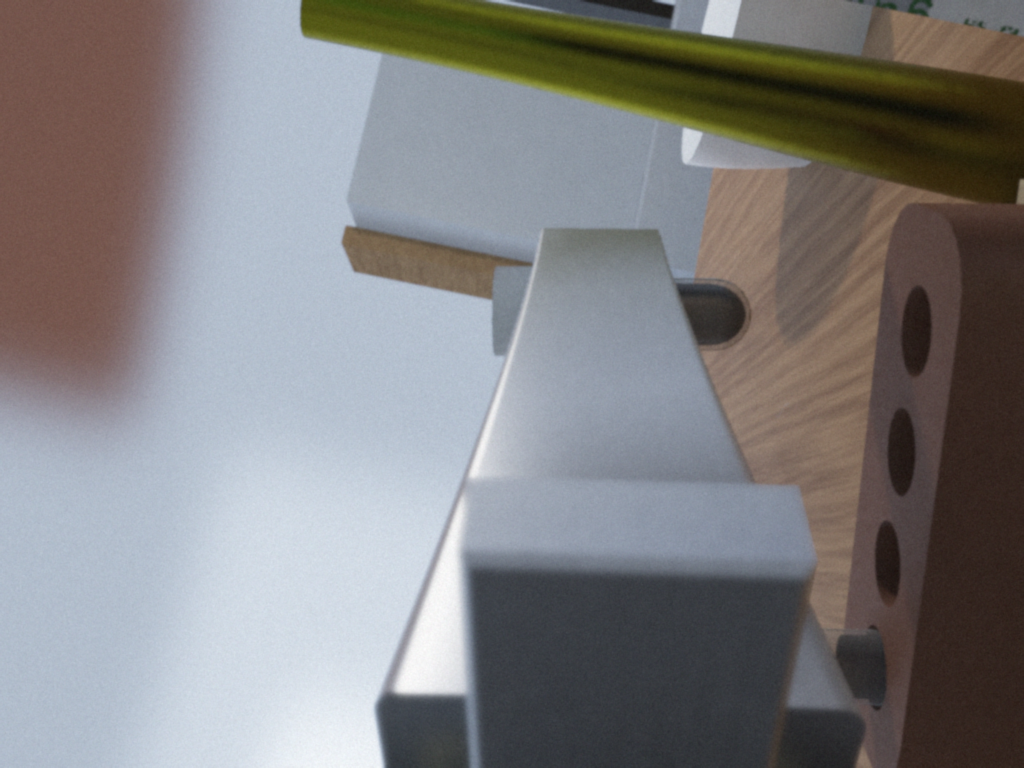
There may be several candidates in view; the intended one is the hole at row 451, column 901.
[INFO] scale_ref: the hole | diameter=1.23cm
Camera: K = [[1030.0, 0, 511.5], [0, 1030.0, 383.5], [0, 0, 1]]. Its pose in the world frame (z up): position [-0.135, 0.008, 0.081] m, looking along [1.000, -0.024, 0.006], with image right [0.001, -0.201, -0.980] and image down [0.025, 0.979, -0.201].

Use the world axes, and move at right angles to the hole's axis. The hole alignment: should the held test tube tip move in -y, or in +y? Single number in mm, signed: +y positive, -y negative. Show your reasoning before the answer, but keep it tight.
Move down in the image ≈ 19.0 mm, along [0.03, 0.98, -0.18]
Move away from the camera ≈ -9.2 mm, along [1.00, -0.04, -0.06]
y: 19.0 × 0.98 + -9.2 × -0.04 = 19.0 mm
Answer: 19.0
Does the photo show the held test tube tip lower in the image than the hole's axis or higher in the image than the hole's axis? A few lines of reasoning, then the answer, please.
Tip at [750, 315], hole at [901, 451]
Gap along the axis ≈ 19.5 mm
Pushed straight in, it lands at [884, 317]
Its miss has a component of 133.5 px up in the image
Scale that way ≈ 7.01 px/mm
Offset = 133.5 / 7.01 = 19.0 mm
Answer: higher
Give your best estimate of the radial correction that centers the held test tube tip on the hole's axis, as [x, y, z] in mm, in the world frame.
[-8.6, 19.1, -2.9]
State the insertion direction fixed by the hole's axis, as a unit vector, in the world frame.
[-0.06, -0.18, -0.98]
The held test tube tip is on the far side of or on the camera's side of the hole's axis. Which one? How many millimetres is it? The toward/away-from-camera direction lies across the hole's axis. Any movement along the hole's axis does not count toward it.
far side, 9.2 mm
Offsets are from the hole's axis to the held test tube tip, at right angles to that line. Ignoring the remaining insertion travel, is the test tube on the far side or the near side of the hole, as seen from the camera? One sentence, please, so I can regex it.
It is on the far side.
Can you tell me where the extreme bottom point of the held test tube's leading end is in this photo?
[750, 322]
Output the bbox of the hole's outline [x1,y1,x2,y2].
[887, 407, 915, 496]
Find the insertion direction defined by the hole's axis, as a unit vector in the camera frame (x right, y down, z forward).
[1.00, 0.02, -0.06]
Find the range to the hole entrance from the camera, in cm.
15.2 cm
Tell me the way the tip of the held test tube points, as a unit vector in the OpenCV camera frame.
[1.00, 0.02, -0.06]
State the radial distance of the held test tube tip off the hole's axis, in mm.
21.2 mm
